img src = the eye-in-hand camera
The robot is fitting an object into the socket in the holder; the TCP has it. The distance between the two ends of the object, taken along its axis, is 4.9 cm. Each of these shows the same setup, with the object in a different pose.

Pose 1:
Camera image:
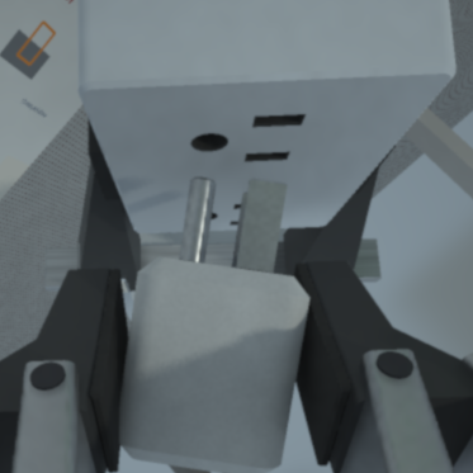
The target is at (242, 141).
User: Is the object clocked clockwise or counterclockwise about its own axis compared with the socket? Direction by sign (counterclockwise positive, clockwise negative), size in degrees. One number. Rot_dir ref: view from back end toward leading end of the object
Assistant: -0.2
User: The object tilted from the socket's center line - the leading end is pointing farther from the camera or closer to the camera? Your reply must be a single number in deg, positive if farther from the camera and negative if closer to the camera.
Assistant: -10.5
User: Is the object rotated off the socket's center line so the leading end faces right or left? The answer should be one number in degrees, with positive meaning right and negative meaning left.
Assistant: 11.8

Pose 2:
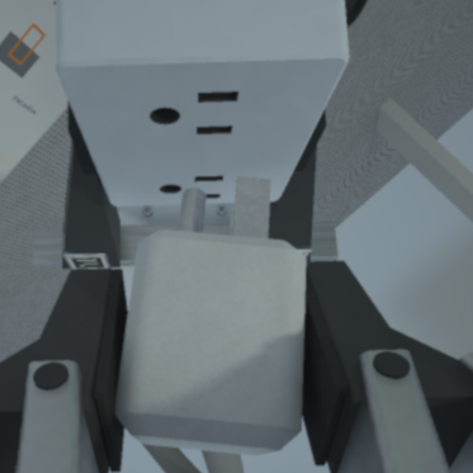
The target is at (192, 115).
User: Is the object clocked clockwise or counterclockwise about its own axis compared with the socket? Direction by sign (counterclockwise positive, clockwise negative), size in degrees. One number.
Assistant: 0.0
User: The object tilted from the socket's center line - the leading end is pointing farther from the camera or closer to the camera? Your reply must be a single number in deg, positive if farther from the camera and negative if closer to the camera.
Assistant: 10.4
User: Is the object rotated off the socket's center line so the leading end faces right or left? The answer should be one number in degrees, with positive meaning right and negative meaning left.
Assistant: 6.8

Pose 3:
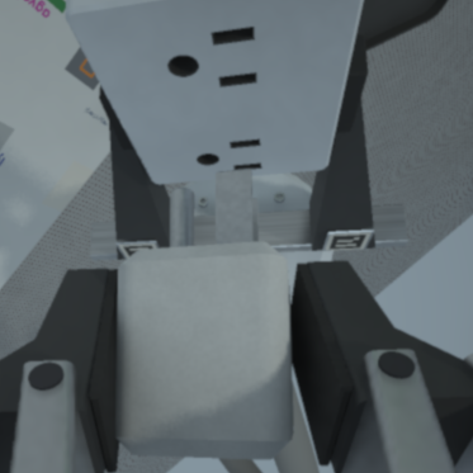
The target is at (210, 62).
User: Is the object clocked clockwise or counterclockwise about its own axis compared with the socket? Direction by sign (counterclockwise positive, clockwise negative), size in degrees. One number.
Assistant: 2.9
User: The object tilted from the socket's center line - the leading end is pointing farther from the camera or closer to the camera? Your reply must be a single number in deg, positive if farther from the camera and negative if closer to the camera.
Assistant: -1.5
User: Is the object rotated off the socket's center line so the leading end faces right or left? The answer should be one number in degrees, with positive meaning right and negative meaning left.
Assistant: 0.4

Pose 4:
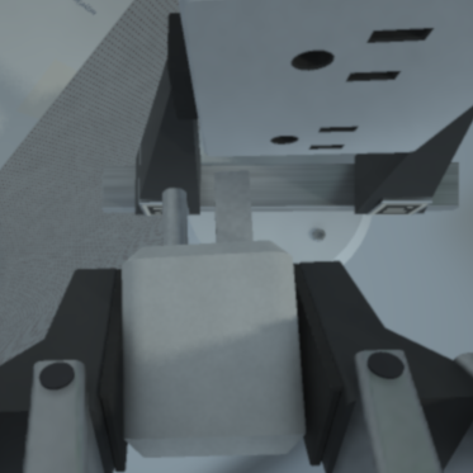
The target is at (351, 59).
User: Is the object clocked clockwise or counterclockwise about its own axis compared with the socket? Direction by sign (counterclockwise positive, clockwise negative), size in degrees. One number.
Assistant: -1.5
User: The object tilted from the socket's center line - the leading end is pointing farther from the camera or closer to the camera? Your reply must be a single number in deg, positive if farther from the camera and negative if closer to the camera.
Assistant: 13.2
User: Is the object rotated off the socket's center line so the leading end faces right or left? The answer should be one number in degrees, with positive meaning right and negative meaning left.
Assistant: -4.3

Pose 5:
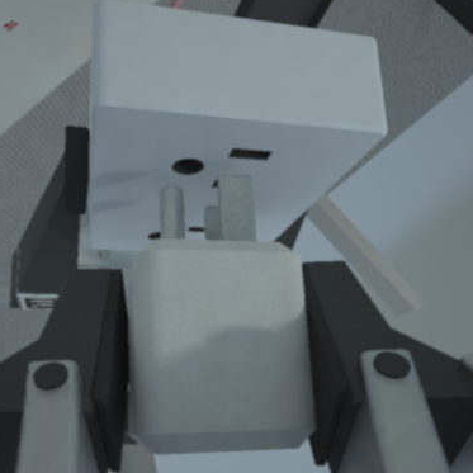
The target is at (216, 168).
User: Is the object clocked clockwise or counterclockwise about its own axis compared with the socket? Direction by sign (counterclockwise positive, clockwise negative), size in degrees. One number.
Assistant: 2.5
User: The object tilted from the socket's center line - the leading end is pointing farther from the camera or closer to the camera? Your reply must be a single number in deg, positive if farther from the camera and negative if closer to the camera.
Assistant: 1.7
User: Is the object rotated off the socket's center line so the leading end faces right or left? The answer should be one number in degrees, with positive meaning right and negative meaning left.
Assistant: -0.3

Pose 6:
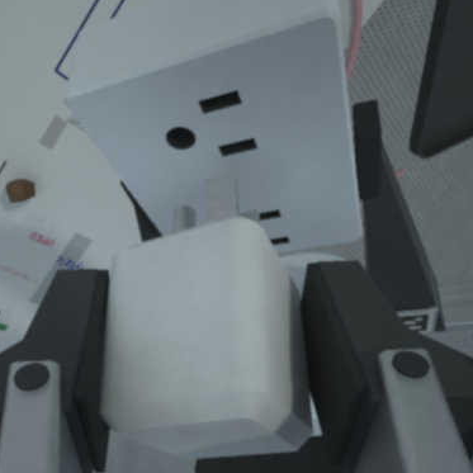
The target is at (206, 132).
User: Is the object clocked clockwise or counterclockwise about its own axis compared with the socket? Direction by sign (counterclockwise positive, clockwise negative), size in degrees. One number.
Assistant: 5.1
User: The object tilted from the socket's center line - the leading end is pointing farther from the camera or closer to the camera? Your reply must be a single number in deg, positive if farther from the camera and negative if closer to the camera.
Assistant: 1.8
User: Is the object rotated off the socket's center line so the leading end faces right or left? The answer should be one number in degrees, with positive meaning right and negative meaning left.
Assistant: -2.7

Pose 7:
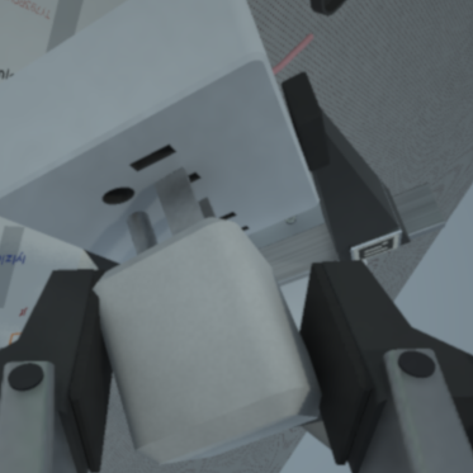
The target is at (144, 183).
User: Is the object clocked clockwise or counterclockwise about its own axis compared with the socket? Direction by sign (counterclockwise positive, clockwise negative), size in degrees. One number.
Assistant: -0.8
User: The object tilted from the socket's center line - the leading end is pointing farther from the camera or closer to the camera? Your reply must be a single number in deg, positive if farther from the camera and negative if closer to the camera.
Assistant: 8.1
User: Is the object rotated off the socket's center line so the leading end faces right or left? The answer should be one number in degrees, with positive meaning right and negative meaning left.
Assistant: -2.6

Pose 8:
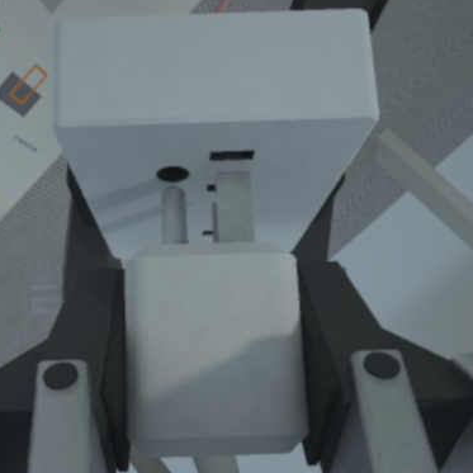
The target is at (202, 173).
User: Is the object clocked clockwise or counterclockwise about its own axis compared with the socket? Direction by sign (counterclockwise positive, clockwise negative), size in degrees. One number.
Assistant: 0.0
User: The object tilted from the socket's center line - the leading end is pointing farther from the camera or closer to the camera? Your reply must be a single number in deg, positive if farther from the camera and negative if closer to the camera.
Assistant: 0.0
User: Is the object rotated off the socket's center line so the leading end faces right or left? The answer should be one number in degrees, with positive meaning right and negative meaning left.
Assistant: 0.0
